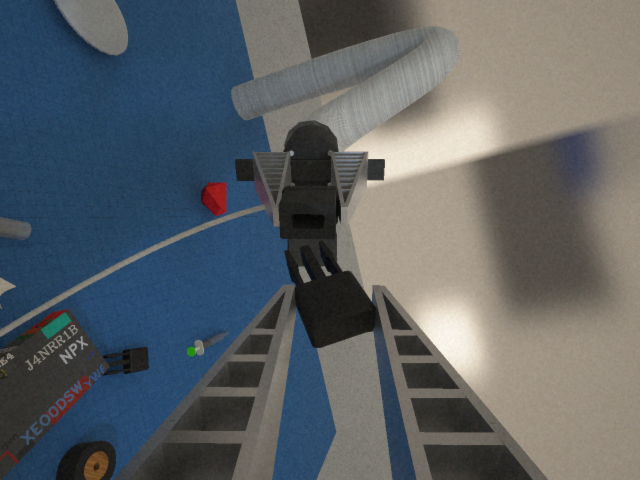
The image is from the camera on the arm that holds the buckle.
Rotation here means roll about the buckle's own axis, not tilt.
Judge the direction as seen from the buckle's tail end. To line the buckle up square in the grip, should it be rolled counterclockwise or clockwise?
clockwise
